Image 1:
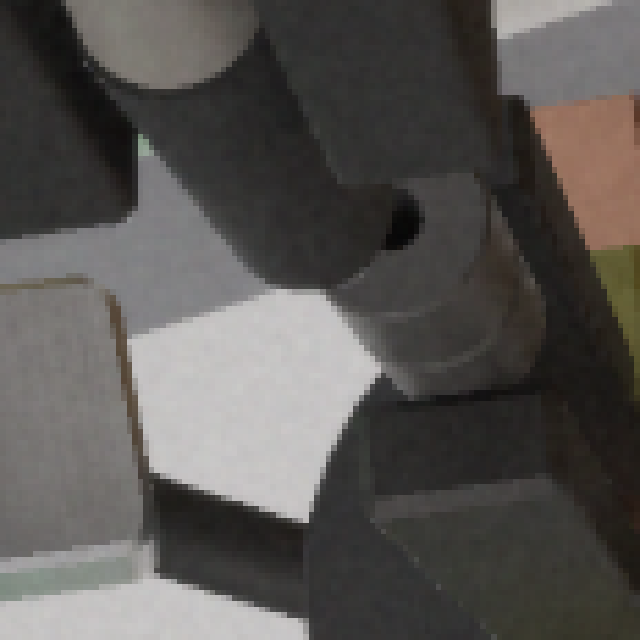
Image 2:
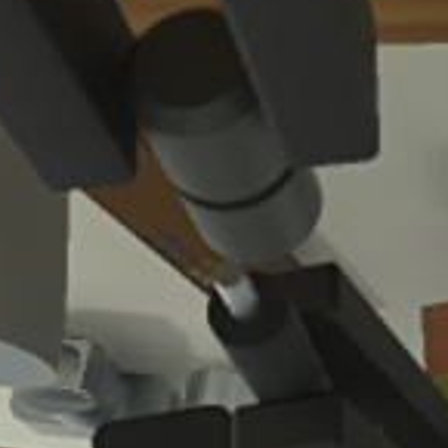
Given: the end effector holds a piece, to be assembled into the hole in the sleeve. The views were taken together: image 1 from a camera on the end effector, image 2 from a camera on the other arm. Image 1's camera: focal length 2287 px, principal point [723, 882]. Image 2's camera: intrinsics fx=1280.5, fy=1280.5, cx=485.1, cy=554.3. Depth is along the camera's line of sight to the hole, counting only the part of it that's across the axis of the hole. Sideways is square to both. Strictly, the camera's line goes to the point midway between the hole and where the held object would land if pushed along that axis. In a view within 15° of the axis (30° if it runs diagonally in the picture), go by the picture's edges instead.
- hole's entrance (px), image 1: [391, 219]
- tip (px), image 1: [341, 259]
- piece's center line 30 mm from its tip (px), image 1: [210, 57]
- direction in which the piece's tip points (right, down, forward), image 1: [0.05, 0.06, 1.00]
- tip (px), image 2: [227, 273]
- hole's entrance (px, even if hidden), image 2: [259, 206]
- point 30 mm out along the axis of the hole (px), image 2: [318, 333]
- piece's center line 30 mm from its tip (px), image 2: [285, 374]
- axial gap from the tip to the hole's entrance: 11 mm
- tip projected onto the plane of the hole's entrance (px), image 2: [199, 222]
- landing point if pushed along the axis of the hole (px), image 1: [383, 315]
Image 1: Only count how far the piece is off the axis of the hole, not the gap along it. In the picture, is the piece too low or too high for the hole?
It's too low in the picture.
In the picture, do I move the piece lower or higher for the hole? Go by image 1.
Move it higher in the picture.
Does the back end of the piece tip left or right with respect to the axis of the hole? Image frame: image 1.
right
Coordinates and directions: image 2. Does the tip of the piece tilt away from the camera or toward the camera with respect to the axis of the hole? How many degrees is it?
toward, 2 degrees
